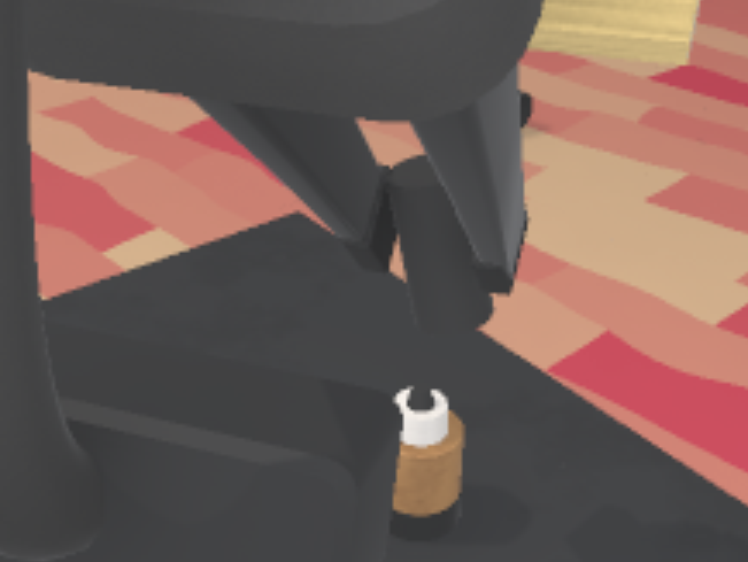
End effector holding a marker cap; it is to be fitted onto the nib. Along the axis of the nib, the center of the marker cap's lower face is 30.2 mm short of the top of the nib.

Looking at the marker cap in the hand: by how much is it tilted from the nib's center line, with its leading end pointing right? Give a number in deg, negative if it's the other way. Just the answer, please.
+11
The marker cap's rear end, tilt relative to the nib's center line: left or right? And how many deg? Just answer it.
11° left
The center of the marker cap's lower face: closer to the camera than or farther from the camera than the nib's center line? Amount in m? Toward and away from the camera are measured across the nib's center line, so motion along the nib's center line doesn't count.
0.012 m closer
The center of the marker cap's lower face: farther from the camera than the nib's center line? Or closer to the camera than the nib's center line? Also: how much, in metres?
0.012 m closer
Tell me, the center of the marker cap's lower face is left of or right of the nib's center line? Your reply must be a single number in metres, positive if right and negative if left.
+0.007
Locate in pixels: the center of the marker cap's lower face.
(453, 315)
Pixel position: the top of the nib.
(421, 386)
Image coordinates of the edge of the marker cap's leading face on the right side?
(494, 310)
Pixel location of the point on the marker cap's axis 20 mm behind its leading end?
(440, 239)
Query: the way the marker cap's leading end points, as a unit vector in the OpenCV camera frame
[0.21, 0.85, 0.48]
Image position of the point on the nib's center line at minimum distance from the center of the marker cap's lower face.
(424, 287)
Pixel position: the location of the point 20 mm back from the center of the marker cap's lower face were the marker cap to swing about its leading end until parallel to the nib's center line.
(457, 240)
